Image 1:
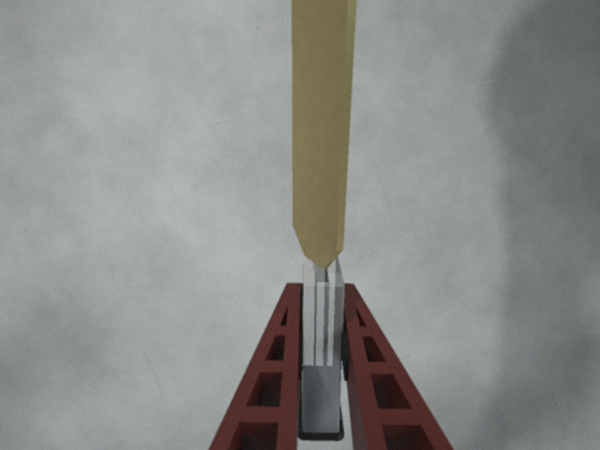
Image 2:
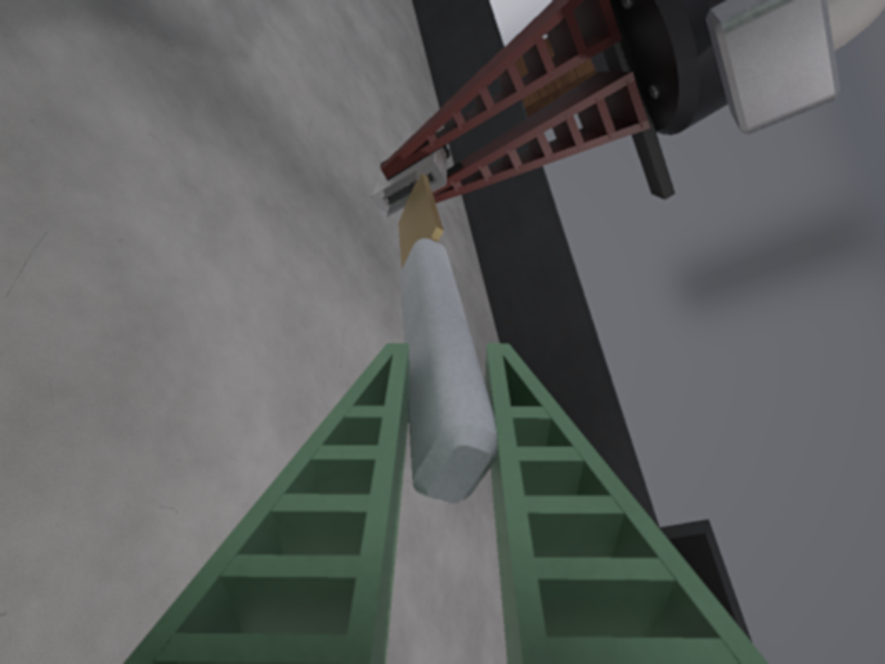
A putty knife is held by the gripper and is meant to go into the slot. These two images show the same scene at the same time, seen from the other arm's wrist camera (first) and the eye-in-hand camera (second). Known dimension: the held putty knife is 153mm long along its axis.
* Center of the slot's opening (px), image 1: [321, 265]
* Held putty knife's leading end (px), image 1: [315, 262]
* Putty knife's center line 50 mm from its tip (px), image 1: [319, 72]
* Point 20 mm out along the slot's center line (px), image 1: [323, 196]
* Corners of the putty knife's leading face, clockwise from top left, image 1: [304, 255], [307, 254], [327, 268], [324, 269]
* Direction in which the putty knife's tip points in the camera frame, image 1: [0.00, 0.92, 0.38]
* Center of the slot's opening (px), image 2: [408, 190]
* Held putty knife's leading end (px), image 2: [411, 194]
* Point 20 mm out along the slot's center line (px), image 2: [404, 207]
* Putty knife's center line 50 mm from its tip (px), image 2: [418, 235]
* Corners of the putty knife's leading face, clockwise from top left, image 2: [415, 182], [418, 184], [407, 206], [405, 205]
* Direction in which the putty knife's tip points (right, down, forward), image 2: [-0.09, -0.49, 0.87]
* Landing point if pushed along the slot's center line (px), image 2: [411, 193]
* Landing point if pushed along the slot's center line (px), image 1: [315, 265]
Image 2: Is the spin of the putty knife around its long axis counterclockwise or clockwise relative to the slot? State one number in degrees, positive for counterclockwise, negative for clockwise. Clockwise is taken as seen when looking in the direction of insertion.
33.9
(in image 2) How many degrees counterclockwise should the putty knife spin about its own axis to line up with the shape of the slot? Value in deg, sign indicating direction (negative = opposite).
-33.9
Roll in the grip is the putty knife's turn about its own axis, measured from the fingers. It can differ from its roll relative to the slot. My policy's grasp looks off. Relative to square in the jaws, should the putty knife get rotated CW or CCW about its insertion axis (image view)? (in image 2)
CCW
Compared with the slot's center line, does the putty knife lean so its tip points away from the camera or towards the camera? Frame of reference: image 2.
Away
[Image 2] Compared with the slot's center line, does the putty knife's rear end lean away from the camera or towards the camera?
Towards
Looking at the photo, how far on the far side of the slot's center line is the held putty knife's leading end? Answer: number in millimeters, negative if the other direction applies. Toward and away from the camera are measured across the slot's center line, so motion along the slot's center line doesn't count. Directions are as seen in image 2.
1
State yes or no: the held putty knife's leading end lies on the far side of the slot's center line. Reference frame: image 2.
Yes
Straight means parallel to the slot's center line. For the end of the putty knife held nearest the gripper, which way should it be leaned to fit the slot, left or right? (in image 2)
left
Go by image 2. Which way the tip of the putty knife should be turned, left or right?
It should be turned to the right.
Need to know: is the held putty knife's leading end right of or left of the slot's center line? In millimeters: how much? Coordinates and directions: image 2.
Right, 2 mm
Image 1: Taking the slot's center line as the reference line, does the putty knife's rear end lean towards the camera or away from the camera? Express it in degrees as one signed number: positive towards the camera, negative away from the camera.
7.0
